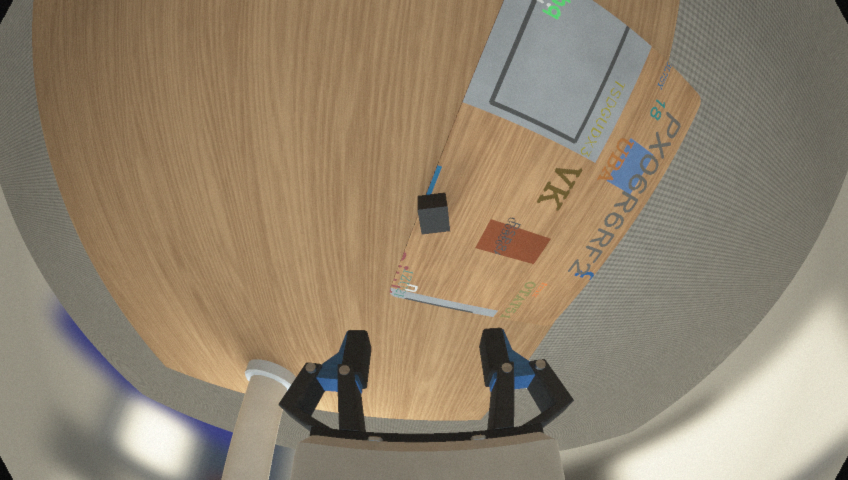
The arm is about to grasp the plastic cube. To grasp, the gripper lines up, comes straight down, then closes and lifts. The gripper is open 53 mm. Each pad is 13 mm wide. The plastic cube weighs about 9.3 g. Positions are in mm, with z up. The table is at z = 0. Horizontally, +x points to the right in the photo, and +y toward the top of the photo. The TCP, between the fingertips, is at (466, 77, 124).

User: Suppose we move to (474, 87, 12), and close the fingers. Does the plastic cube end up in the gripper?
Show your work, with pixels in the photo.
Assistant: Open fingertips: (397, 204) and (468, 203)
Their height above the table: 12 mm
Way in: clear.
The fingers overlap it by 10 mm from their tips.
Width at the pads: 22 mm
Once gripped, the pads press on it head-on.
Weight: about 9.3 g
Center of mass: (433, 213), 8 mm horizontally from the middle of where it's gripped
The pads can hold that.
Answer: Yes
